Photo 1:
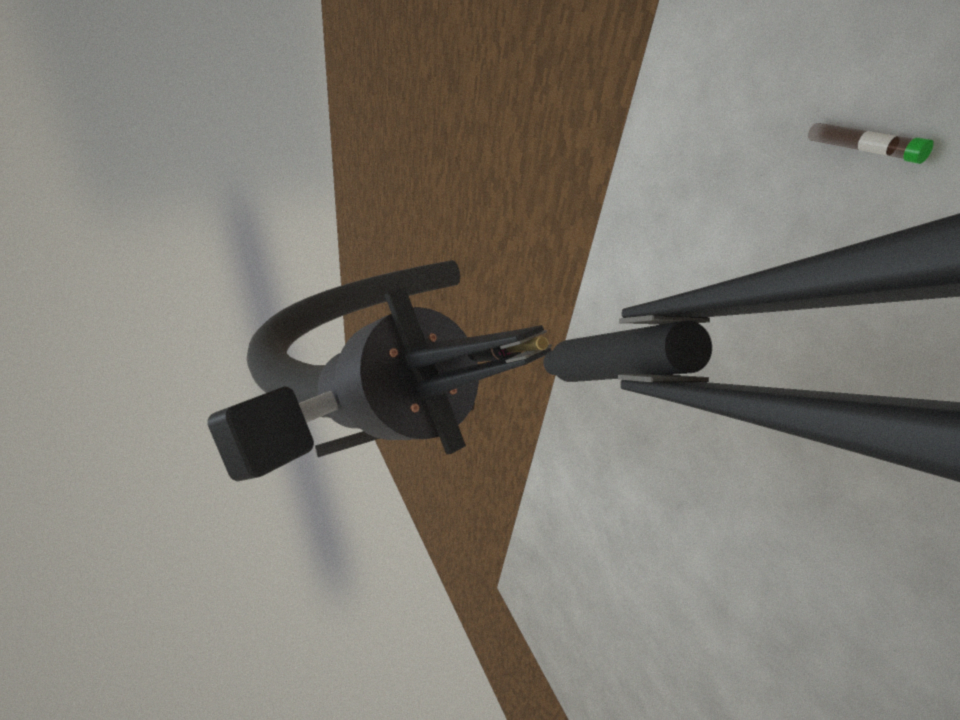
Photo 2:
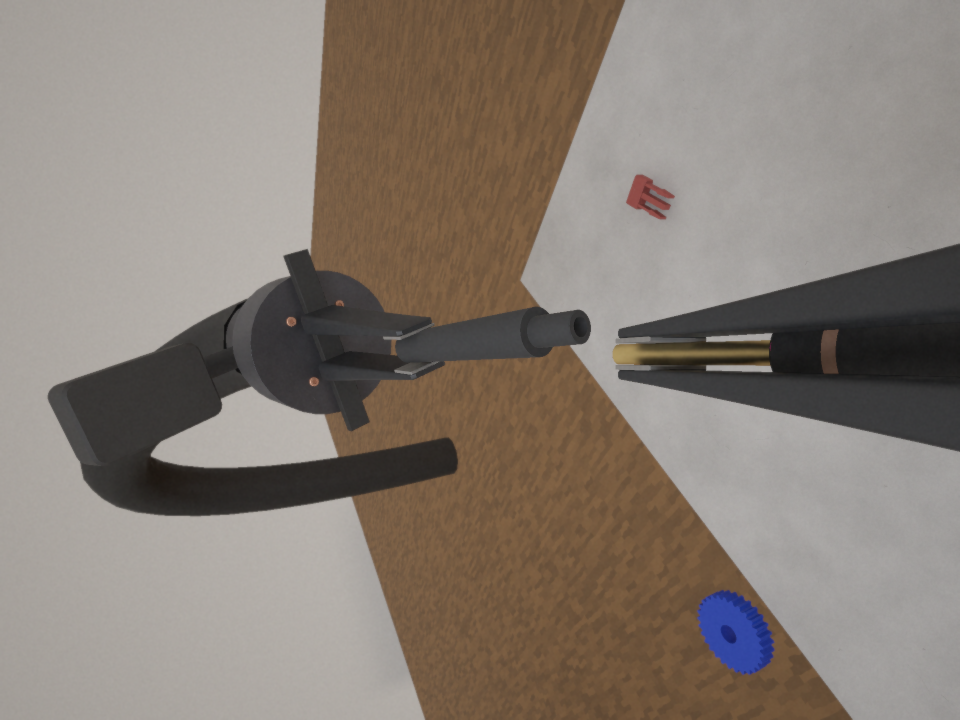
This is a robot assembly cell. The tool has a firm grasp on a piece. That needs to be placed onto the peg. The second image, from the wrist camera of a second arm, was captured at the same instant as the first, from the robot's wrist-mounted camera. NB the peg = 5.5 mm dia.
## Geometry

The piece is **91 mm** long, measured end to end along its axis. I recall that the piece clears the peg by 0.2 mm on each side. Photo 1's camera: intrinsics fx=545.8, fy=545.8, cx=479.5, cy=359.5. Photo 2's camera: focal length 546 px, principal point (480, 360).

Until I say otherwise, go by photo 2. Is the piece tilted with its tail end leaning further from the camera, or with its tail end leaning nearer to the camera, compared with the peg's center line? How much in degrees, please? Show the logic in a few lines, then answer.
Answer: Leading end at (580, 326)
50 mm back along its center line: (470, 340)
If it were straight, that would be at (474, 333)
The difference has a component of 4.2 px nearer to the camera
At about 2.24 px/mm, that's 4.2 / 2.24 = 1.9 mm
Its tail end leans asin(1.9 / 50) = 2° that way, so its leading end points further from the camera
Final answer: 2 deg nearer
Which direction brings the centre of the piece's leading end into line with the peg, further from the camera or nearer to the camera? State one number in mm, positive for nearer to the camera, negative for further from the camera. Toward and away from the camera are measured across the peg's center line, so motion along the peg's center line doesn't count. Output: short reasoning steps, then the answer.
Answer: Photo 2: leading end at (580, 326), peg at (617, 354)
Photo 1: leading end at (554, 362), peg at (542, 343)
Let g be the gap along the axis, d the offset away from photo 2's camera, and s the offset downward in photo 2
s ≈ -8.0 mm
In photo 2 it looks 10.2 mm out along the axis: 0.79 g - 0.61 d - 0.02 s = 10.2
In photo 1 it looks 4.0 mm out along the axis: 0.37 g + 0.91 d - 0.19 s = 4.0
Solving: g = 11.3 mm, d = -1.9 mm
Final answer: -1.9
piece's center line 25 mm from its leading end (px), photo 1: (579, 359)
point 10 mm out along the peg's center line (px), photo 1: (551, 342)
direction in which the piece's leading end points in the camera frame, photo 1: [-0.21, 0.05, 0.98]
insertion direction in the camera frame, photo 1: [-0.26, 0.01, 0.97]
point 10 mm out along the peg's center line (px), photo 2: (589, 354)
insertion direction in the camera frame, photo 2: [0.61, 0.00, -0.79]
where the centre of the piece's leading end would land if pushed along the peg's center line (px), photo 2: (612, 324)
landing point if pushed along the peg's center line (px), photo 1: (544, 362)
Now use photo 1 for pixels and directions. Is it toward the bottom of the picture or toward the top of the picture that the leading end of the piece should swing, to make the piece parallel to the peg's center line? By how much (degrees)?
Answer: 2 deg up
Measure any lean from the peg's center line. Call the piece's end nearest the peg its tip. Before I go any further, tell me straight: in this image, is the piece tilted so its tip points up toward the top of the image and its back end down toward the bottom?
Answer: No
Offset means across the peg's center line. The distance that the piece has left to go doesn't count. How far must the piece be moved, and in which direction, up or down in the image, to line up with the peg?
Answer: 8.2 mm up
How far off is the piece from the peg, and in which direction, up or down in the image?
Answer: 8.2 mm down
